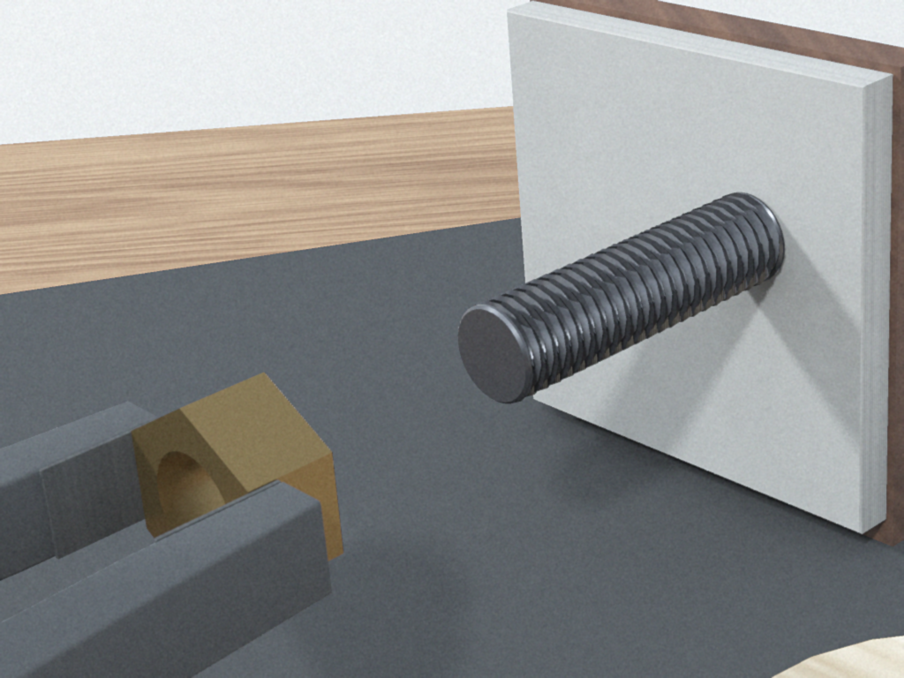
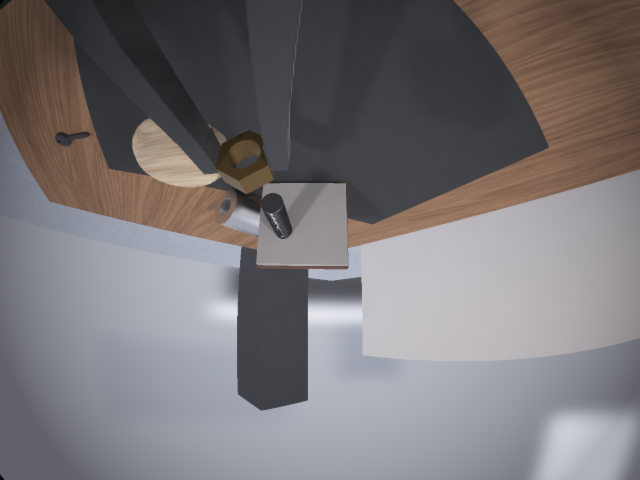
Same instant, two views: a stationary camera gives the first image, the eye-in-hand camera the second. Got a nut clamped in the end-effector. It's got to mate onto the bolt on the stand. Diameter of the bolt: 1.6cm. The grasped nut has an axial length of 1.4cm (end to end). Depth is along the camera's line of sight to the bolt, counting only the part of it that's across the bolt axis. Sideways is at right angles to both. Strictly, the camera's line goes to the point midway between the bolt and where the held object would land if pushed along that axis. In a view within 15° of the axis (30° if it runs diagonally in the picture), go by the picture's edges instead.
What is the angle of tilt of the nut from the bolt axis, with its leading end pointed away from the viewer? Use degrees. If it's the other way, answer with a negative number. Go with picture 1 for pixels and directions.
0.7
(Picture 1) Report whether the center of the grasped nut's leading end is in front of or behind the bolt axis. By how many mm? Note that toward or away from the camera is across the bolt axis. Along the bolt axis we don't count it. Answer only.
2.9 mm in front
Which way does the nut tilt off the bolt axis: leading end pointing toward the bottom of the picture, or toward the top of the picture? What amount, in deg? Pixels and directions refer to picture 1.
0.0°
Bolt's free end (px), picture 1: (491, 355)
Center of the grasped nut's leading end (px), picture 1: (278, 471)
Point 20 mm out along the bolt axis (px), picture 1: (386, 403)
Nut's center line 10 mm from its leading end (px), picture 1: (217, 500)
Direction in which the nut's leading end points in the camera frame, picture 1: [0.74, -0.33, 0.59]
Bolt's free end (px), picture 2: (271, 202)
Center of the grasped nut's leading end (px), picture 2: (250, 168)
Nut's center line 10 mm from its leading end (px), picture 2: (245, 157)
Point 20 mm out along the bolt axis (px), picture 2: (265, 188)
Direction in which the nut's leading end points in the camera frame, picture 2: [-0.01, 0.28, 0.96]
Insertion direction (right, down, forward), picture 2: [-0.02, 0.28, 0.96]
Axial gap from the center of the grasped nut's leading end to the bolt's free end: 42.0 mm
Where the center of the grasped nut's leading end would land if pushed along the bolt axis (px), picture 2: (266, 202)
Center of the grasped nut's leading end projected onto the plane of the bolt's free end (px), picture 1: (508, 364)
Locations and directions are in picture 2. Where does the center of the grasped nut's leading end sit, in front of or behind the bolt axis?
Behind
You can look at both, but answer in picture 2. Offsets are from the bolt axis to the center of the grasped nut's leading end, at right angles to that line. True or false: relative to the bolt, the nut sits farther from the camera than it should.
True
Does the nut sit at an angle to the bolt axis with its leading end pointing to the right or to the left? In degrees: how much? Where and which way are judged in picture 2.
0.7° right
